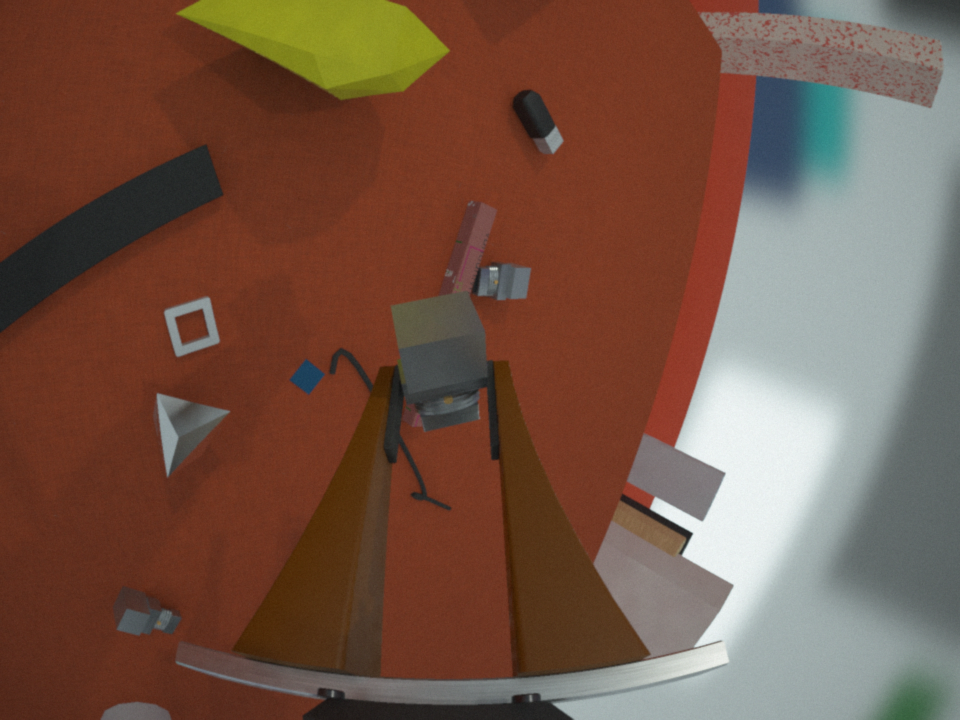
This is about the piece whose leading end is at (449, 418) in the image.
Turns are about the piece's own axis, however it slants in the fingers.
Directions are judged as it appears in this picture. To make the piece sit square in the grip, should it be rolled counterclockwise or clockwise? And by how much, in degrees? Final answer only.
clockwise, 13°

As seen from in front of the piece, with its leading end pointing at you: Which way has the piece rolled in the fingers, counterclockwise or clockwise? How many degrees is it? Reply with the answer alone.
clockwise, 13°

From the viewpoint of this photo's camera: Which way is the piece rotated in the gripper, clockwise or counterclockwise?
counterclockwise

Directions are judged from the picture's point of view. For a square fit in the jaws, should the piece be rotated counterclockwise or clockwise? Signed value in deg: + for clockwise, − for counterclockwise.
13
